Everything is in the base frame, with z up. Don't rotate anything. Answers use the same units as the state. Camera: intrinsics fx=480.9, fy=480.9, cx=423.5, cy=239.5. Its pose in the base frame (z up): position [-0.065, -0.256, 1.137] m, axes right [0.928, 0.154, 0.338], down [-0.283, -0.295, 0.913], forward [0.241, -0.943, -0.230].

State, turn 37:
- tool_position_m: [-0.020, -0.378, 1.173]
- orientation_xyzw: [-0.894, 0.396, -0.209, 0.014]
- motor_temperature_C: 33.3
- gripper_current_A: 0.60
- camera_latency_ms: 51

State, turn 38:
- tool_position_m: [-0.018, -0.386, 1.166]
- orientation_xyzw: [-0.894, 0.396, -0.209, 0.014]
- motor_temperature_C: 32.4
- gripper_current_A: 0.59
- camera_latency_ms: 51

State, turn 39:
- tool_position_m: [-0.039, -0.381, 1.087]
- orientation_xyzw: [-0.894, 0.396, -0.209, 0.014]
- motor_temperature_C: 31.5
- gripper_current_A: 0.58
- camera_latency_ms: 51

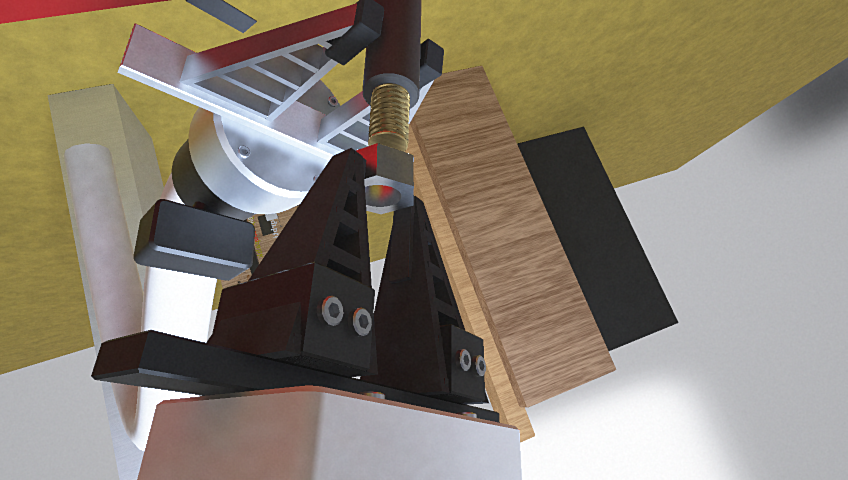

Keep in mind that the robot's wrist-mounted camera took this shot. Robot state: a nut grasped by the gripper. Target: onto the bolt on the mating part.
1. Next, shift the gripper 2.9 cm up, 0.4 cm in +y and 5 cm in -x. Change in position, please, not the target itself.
[-0.050, 0.004, 0.029]
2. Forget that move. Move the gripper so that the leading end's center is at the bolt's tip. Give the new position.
[-0.035, -0.380, 1.082]
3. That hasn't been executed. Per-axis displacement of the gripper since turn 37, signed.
[-0.019, -0.003, -0.086]
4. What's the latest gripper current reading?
0.58 A
